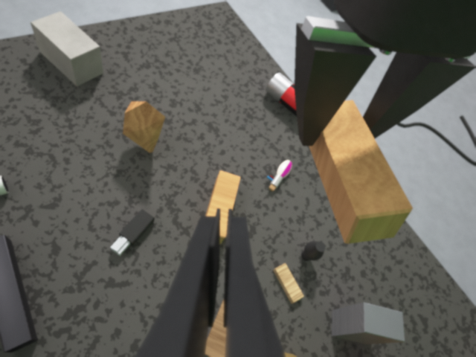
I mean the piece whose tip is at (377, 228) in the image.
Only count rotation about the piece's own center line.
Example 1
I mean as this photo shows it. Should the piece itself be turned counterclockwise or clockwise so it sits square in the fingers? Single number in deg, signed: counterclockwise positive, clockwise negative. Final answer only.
-16
